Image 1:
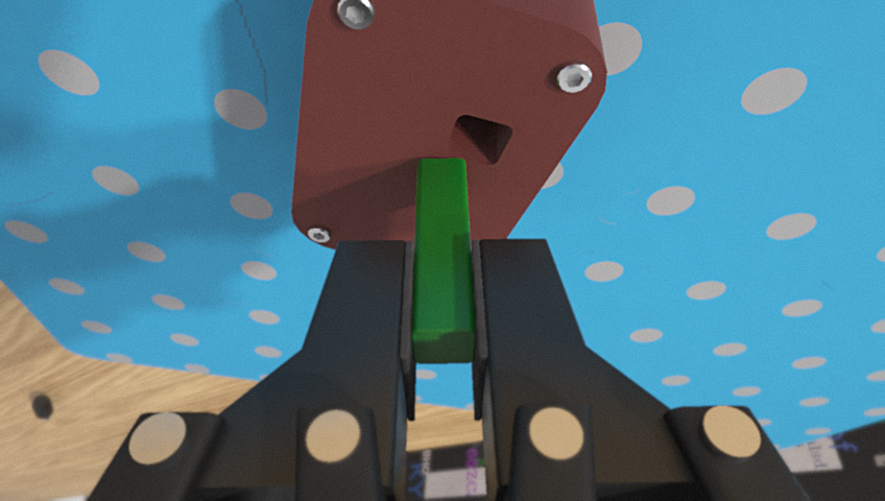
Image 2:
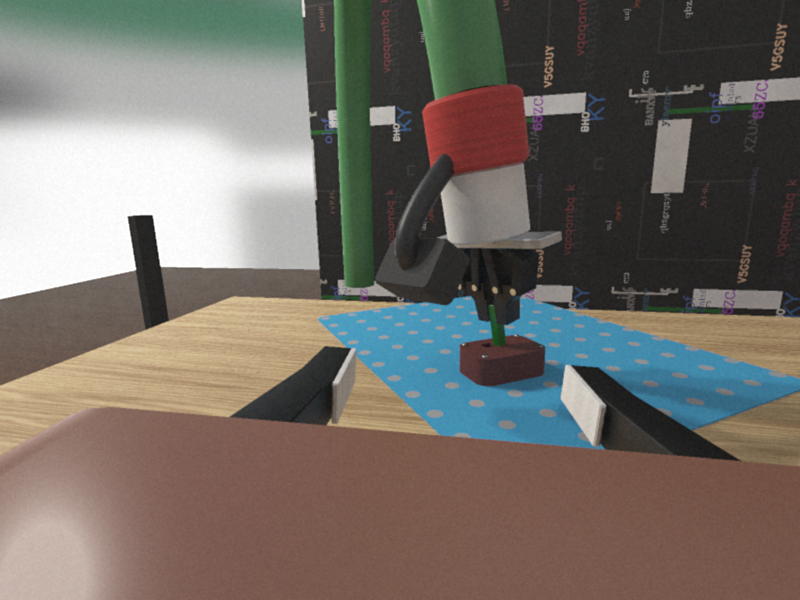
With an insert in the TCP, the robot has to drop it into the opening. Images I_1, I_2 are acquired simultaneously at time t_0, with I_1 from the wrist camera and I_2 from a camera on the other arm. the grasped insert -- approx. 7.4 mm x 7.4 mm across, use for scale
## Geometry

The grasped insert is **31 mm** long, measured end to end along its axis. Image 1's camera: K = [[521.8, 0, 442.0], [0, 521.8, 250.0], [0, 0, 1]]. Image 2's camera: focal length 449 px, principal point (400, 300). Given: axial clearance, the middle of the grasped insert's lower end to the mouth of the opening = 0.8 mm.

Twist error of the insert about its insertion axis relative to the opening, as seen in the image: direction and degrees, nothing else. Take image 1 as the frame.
counterclockwise 17.0°
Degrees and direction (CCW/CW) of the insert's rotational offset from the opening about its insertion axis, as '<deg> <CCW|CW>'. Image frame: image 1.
17.0 CCW
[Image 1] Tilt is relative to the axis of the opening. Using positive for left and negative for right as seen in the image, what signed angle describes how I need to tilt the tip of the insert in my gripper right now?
-3.8°
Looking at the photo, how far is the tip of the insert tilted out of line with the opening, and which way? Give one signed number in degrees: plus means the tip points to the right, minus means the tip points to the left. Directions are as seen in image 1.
-3.8°
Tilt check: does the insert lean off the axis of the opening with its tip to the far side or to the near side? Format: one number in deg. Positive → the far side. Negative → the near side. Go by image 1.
8.2
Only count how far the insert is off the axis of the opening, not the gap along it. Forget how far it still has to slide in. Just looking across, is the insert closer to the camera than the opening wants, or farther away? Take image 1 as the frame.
farther away
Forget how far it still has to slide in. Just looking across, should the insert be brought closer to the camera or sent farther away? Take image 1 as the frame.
closer
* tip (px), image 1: (441, 176)
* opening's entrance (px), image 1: (478, 141)
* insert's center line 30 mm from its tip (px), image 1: (443, 340)
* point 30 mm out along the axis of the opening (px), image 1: (472, 328)
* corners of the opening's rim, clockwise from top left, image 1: (459, 112), (516, 127), (494, 167), (442, 153)
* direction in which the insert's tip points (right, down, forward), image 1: [-0.01, -0.74, 0.68]
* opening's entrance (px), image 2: (487, 345)
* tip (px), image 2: (499, 343)
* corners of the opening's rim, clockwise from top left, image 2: (479, 344), (489, 342), (495, 346), (486, 347)
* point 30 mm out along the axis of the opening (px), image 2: (488, 305)
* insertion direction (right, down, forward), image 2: [0.02, 0.97, 0.23]
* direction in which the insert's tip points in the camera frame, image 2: [0.18, 0.95, 0.26]
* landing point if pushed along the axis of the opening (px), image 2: (499, 345)
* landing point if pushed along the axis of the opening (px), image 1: (442, 172)
